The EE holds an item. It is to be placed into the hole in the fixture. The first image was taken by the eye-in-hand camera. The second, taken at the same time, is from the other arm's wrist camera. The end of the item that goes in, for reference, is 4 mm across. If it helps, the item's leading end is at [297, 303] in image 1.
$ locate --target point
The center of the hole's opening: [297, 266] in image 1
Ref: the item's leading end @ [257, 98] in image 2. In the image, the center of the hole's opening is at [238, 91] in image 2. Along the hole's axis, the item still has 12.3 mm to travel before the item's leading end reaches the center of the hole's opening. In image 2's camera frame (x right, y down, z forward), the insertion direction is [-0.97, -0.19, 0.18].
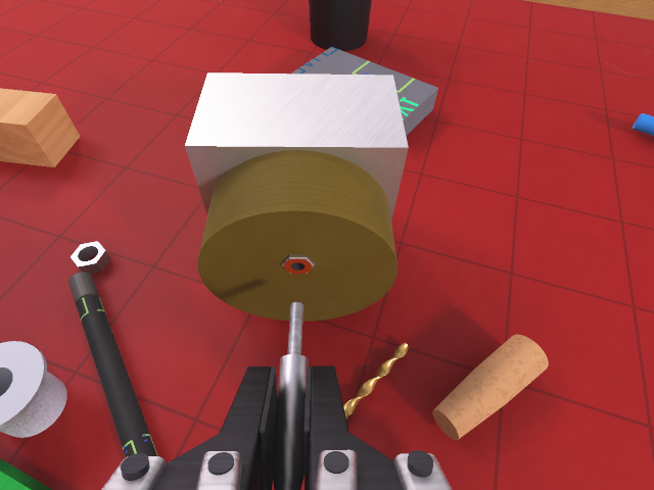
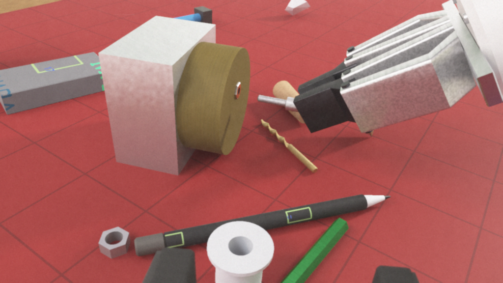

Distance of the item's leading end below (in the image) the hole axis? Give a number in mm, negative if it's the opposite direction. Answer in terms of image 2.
2.2
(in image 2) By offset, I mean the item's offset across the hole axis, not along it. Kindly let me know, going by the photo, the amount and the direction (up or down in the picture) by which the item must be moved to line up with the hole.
Up, 2.2 mm
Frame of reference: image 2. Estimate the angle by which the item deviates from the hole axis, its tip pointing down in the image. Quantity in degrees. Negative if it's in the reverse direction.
-0.4
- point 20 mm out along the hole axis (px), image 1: [295, 322]
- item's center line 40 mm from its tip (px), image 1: [289, 445]
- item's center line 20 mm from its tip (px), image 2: [290, 103]
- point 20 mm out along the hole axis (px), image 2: [270, 96]
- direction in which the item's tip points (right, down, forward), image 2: [-0.96, -0.20, 0.19]
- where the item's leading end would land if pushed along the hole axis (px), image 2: [238, 94]
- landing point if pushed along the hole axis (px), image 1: [298, 270]
